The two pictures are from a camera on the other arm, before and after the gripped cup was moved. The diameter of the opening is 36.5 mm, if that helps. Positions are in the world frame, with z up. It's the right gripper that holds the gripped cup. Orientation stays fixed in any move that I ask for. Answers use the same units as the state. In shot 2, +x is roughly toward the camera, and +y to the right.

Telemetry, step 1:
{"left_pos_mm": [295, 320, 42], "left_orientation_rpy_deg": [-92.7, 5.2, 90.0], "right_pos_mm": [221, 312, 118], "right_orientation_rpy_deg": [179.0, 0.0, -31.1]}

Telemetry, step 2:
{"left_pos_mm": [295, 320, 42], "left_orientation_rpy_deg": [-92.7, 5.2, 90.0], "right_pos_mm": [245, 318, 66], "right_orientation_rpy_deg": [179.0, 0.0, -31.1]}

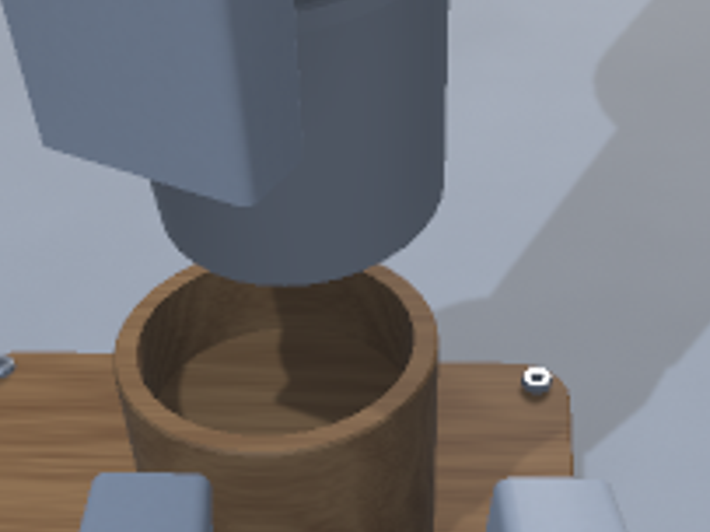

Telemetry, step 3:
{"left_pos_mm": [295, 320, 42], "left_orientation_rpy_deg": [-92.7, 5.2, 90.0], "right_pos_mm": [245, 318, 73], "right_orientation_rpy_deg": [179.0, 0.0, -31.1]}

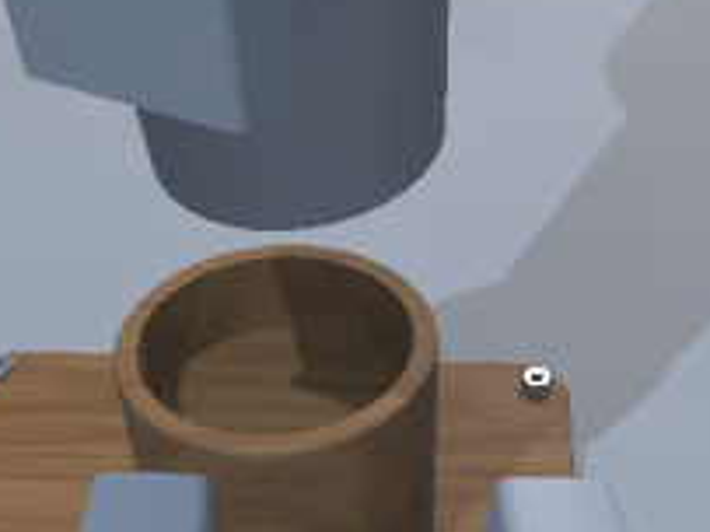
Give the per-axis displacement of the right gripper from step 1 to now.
[24, 6, -45]
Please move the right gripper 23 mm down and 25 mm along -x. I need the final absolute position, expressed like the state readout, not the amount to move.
[220, 318, 50]
